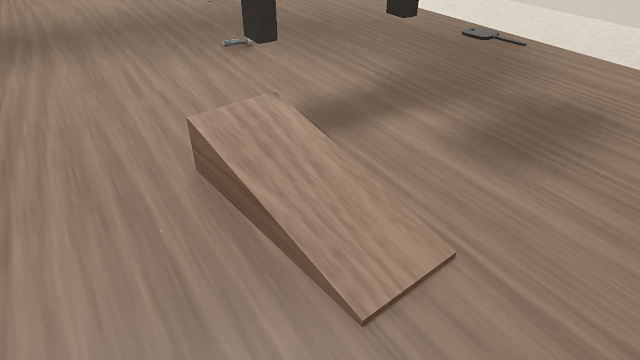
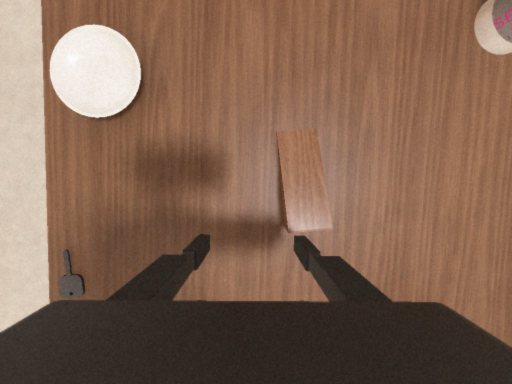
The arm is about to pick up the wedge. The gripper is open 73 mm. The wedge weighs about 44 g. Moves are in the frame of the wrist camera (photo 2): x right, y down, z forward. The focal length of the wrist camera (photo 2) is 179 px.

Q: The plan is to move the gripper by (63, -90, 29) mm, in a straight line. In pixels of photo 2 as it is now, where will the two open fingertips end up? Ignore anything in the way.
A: (278, 147) and (348, 148)

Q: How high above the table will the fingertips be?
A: 19 mm

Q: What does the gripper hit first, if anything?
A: Nothing
